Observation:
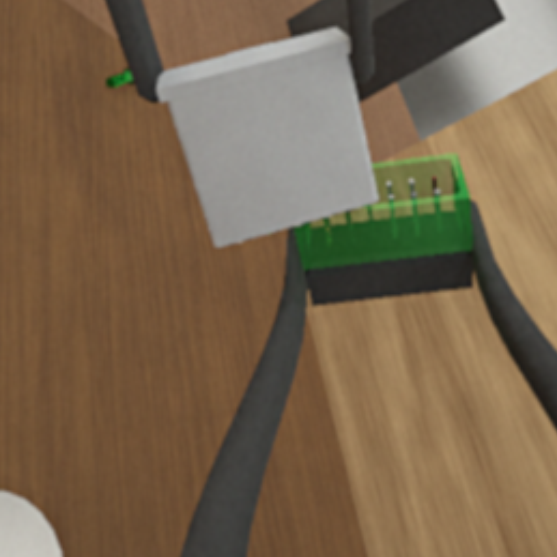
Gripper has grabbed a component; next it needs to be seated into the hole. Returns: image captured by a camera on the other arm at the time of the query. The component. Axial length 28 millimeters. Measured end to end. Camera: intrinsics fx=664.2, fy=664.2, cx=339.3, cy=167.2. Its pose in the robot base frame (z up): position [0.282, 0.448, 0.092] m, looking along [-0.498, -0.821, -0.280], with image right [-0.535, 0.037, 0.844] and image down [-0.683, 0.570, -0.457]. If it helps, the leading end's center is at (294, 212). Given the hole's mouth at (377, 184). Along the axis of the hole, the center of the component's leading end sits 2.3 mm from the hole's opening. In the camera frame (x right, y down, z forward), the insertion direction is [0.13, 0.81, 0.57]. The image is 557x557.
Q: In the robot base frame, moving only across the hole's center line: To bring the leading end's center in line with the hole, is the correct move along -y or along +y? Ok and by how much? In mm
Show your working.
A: Move right ≈ 15.4 mm, along [-0.42, -0.07, 0.91]
Move farther from the camera ≈ 6.7 mm, along [0.03, -1.00, -0.06]
y: 15.4 × -0.07 + 6.7 × -1.0 = -7.8 mm
Final answer: -y, 7.8 mm
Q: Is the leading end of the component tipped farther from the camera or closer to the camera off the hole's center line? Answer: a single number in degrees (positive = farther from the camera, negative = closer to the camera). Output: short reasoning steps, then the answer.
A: If it were straight, the component would be seen about 52° from end-on
It's seen about 64° from end-on
Its back end leans 64 - 52 = 12° farther from the camera, so its leading end points closer to the camera
Final answer: -12
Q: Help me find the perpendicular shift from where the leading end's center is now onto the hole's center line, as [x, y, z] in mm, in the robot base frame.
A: [-6.2, -7.7, 13.6]
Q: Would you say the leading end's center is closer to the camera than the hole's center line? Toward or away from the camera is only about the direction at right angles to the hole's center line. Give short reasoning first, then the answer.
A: Leading end at (294, 212), hole at (377, 184)
Gap along the axis ≈ 2.3 mm
Pushed straight in, it lands at (296, 222)
Its miss has a component of 22.9 px closer to the camera
Scale that way ≈ 3.43 px/mm
Offset = 22.9 / 3.43 = 6.7 mm
Final answer: yes
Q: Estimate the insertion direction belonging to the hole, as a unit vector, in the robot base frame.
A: [-0.91, 0.00, -0.42]
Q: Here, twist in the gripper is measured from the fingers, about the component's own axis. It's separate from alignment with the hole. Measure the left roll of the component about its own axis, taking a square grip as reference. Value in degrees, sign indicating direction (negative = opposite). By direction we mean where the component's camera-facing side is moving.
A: -11
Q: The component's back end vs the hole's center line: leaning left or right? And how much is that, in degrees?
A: left, 3°
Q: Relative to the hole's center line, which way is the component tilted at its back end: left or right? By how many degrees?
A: left, 3°
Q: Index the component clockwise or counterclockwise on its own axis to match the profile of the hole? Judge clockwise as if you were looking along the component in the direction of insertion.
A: clockwise
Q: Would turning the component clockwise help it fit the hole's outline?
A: Yes.
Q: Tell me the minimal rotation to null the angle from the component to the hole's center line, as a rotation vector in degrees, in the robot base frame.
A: [-5, -4, 10]
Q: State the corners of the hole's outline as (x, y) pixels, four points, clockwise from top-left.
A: (301, 176), (450, 157), (461, 193), (299, 213)
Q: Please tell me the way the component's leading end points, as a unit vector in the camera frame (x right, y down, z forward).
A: [0.21, 0.90, 0.39]
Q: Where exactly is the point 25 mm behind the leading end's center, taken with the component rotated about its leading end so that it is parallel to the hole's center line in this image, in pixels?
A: (265, 83)
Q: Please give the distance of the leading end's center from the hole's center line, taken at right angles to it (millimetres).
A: 16.8 mm
